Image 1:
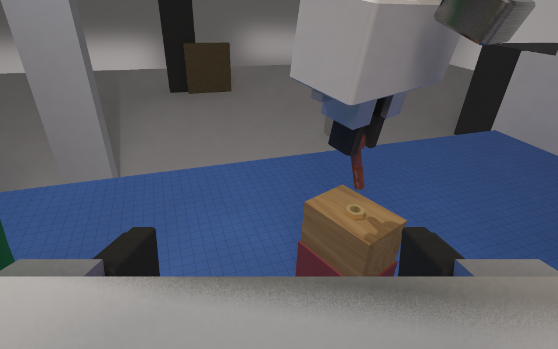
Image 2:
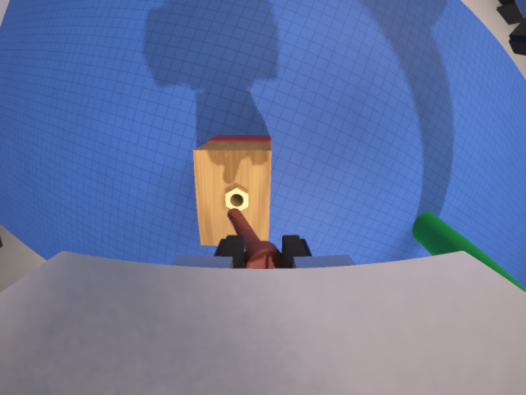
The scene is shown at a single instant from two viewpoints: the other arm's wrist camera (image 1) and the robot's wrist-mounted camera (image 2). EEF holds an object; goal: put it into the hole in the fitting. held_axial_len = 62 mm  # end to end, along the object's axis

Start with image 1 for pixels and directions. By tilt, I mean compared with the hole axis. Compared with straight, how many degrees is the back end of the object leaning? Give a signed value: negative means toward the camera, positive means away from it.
-17°

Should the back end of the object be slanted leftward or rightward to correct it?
It should be slanted rightward.

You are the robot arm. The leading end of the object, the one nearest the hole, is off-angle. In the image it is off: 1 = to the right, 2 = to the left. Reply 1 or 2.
1
